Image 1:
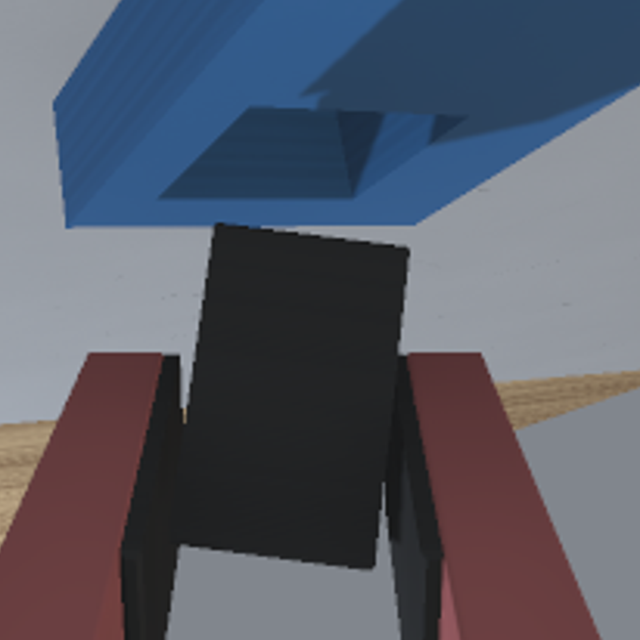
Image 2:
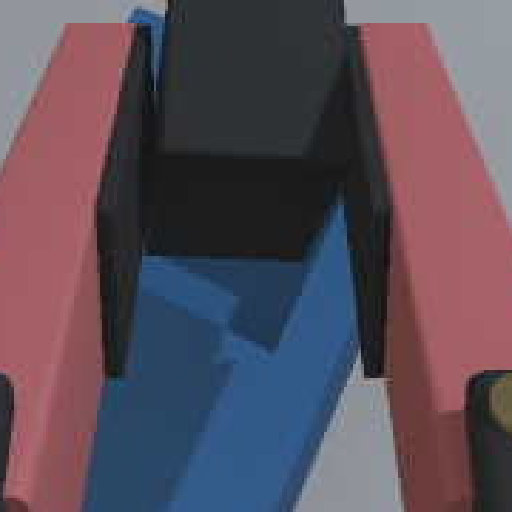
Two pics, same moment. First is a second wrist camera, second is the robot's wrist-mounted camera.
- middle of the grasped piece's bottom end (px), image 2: (225, 182)
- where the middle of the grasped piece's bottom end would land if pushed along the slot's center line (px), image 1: (296, 166)
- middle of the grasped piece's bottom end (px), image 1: (311, 251)
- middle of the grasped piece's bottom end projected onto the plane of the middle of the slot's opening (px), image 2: (239, 204)
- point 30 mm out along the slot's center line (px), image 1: (360, 463)

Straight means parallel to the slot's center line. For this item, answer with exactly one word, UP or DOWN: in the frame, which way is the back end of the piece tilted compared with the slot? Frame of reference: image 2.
UP
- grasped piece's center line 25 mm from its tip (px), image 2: (253, 85)
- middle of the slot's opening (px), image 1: (307, 159)

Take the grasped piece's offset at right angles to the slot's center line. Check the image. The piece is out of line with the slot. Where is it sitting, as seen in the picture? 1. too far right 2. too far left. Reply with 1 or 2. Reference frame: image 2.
1

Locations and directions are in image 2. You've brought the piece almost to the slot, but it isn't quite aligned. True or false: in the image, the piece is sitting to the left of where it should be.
False
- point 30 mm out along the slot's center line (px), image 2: (177, 137)
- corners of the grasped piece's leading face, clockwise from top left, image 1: (214, 221), (410, 246), (394, 278), (225, 256)
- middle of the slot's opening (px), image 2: (230, 218)
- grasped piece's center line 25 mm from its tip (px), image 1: (277, 512)

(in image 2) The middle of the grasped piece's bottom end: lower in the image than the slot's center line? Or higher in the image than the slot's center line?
higher

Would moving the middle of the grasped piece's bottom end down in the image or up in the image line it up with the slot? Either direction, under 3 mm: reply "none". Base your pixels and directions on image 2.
none

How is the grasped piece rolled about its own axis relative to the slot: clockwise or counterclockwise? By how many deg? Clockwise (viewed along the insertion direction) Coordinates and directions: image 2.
counterclockwise, 27°

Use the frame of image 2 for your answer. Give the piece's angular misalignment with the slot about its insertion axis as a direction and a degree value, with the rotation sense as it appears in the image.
anticlockwise 27 deg

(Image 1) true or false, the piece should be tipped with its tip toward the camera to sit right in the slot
false

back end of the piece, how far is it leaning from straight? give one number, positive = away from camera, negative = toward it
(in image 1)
+4°

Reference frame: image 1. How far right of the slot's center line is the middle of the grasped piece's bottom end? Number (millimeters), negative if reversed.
-1.2

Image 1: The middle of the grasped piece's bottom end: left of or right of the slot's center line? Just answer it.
left
